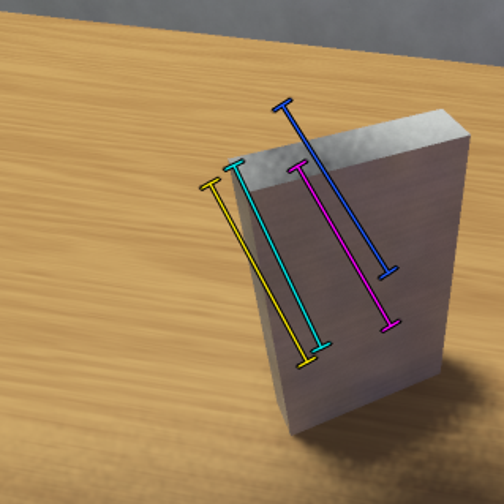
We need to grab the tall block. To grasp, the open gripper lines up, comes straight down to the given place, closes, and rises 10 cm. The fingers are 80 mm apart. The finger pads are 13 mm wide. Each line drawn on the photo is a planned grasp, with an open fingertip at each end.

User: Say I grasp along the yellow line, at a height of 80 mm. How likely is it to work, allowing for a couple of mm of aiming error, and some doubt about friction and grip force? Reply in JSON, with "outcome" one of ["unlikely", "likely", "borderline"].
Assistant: {"outcome": "likely"}
